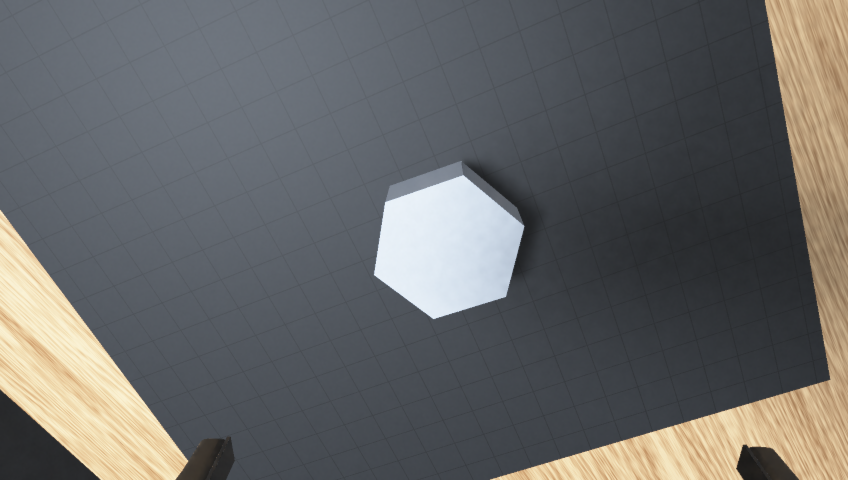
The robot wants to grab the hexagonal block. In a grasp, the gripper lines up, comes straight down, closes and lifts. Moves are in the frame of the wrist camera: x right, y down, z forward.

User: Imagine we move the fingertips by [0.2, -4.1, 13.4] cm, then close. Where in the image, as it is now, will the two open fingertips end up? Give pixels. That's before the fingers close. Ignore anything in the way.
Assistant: [340, 246] and [572, 247]

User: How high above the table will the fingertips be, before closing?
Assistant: 1.2 cm

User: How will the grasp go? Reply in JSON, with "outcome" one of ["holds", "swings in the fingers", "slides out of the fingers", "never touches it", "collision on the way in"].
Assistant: {"outcome": "holds"}

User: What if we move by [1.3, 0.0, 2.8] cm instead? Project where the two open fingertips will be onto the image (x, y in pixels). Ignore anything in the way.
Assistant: [319, 407] and [724, 412]

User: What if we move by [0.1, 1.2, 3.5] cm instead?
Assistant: [281, 443] and [668, 449]

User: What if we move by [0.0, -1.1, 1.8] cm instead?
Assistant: [259, 372] and [695, 378]
